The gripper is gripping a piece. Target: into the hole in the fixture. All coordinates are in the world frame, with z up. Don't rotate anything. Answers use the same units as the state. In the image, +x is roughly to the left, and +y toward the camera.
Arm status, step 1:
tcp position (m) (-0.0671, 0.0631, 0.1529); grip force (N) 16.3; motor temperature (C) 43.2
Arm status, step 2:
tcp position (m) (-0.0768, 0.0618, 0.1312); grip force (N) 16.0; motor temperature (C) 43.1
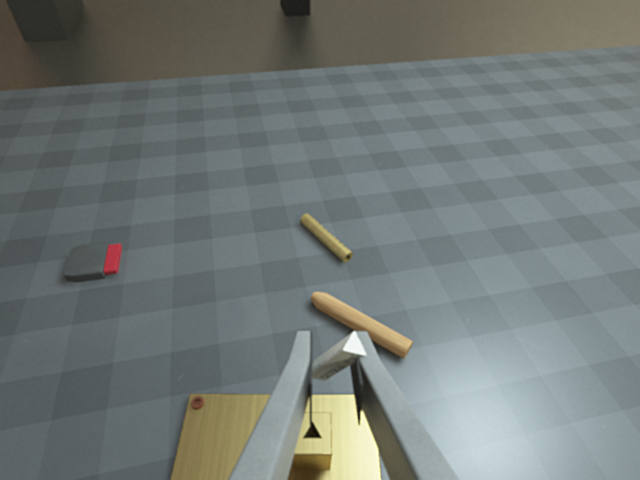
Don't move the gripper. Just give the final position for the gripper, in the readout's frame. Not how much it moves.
(-0.0768, 0.0618, 0.1312)
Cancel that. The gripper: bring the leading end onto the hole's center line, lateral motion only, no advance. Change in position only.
(0.0002, 0.0000, 0.0000)
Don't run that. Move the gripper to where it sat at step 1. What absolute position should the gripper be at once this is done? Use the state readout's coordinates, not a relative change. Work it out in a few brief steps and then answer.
Now at (-0.0768, 0.0618, 0.1312)
Move by (0.0097, 0.0013, 0.0217)
x: -0.0768 + 0.0097 = -0.0671
y: 0.0618 + 0.0013 = 0.0631
z: 0.1312 + 0.0217 = 0.1529
Answer: (-0.0671, 0.0631, 0.1529)
